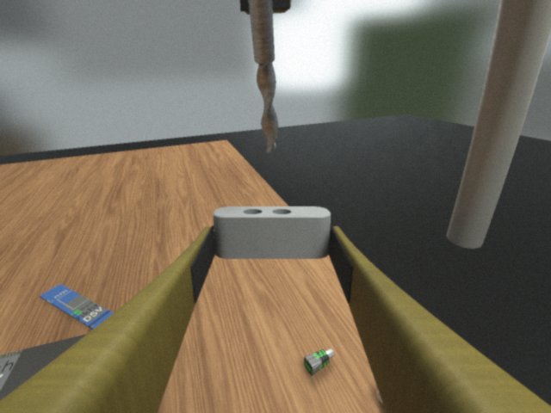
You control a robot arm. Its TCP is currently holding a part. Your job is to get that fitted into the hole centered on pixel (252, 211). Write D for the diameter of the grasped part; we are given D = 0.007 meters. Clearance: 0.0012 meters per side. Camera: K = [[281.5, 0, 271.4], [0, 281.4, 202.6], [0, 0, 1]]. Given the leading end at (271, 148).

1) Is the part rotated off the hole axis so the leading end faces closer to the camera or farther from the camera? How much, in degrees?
farther, 31°
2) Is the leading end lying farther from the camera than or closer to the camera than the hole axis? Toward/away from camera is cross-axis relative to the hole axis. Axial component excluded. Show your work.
Leading end at (271, 148), hole at (252, 211)
Gap along the axis ≈ 30.7 mm
Pushed straight in, it lands at (271, 216)
Its miss has a component of 5.4 px closer to the camera
Scale that way ≈ 0.61 px/mm
Offset = 5.4 / 0.61 = 8.9 mm
Final answer: closer
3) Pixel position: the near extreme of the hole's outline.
(252, 214)
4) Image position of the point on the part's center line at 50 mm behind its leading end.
(261, 10)
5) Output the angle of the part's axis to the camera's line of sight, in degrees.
55°
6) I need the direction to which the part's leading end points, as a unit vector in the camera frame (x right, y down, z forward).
[0.06, 0.69, 0.72]
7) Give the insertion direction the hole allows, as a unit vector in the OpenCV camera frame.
[0.00, 0.97, 0.25]
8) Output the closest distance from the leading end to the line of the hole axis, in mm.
12.5 mm
